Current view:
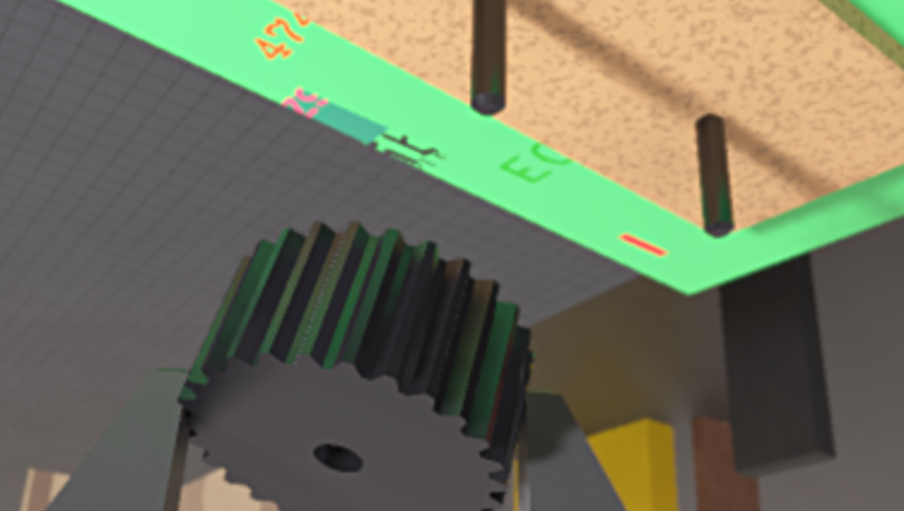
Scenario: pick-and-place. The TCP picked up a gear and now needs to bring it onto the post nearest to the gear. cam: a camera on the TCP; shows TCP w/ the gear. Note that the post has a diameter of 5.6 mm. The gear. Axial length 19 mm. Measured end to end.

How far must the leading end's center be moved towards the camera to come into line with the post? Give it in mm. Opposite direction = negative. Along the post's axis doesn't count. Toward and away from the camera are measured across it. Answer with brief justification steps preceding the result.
Leading end at (380, 331), post at (488, 110)
Gap along the axis ≈ 39.9 mm
Pushed straight on, it lands at (395, 76)
Its miss has a component of 30.4 px nearer to the camera
Scale that way ≈ 4.07 px/mm
Offset = 30.4 / 4.07 = 7.5 mm
Answer: -7.5
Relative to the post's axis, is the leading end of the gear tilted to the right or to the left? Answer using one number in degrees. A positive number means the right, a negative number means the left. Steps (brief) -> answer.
Leading end at (380, 331)
10 mm back along its center line: (359, 394)
If it were straight, that would be at (376, 405)
The difference has a component of 15.9 px to the left
At about 8.09 px/mm, that's 15.9 / 8.09 = 2.0 mm
Its back end leans asin(2.0 / 10) = 12° that way, so its leading end points to the right
Answer: 12
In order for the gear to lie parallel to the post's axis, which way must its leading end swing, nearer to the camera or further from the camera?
nearer
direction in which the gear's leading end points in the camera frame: [0.24, -0.76, 0.61]
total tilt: 19 degrees
